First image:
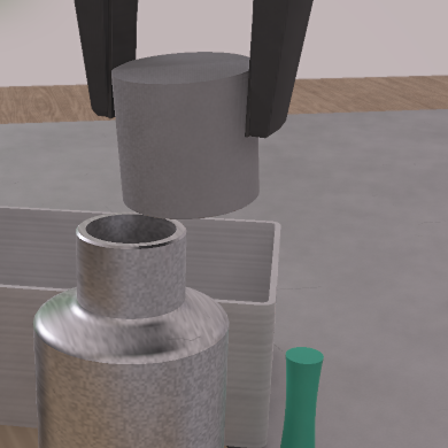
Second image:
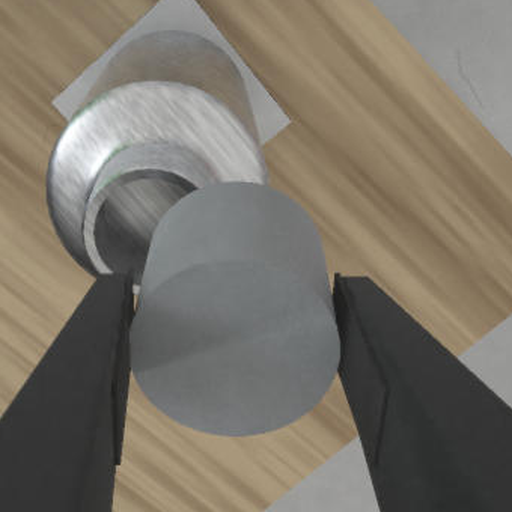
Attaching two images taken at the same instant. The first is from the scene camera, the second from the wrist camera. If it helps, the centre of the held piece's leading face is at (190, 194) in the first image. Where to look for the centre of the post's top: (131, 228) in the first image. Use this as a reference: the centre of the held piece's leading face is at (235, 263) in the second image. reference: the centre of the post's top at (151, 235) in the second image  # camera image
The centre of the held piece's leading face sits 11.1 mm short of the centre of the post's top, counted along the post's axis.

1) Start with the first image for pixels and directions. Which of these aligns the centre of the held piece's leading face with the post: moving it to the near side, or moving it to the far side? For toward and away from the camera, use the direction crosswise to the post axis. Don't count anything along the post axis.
far side
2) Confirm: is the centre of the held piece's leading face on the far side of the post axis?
no
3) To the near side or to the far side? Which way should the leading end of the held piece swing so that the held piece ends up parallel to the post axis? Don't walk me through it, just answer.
near side
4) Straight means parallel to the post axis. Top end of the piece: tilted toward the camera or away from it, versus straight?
Toward
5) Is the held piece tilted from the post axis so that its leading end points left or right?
right
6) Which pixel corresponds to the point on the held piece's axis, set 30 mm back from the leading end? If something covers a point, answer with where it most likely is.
(183, 66)
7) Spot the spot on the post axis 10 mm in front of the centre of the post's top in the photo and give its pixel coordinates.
(131, 189)
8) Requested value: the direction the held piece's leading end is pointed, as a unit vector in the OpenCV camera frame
[0.07, 0.91, 0.40]
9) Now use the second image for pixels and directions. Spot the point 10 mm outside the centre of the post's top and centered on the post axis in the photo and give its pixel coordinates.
(147, 253)
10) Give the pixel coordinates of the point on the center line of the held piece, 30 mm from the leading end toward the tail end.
(232, 354)
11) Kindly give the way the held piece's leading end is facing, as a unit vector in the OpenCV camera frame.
[0.07, -0.53, 0.85]
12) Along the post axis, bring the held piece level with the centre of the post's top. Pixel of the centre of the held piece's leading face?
(233, 241)
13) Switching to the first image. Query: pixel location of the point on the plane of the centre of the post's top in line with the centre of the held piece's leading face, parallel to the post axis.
(189, 239)
